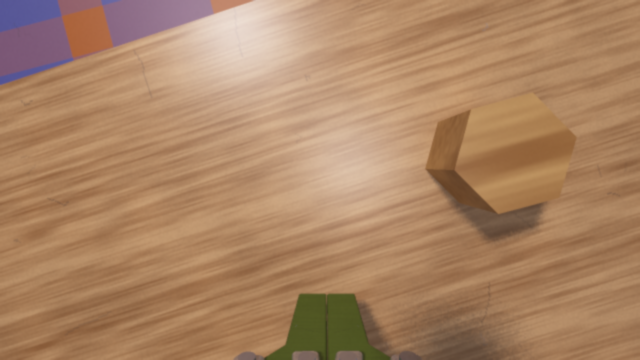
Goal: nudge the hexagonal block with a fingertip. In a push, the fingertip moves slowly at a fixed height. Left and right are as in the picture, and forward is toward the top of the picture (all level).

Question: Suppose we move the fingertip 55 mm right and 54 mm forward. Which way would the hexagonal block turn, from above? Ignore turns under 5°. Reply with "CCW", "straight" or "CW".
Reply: straight
